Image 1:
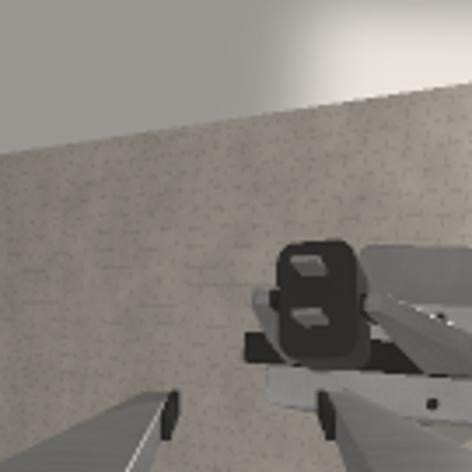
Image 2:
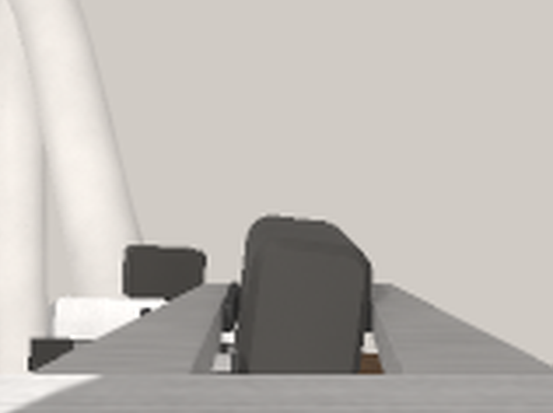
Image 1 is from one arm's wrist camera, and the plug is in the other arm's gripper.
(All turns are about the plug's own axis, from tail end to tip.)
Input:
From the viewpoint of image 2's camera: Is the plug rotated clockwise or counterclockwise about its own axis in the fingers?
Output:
clockwise
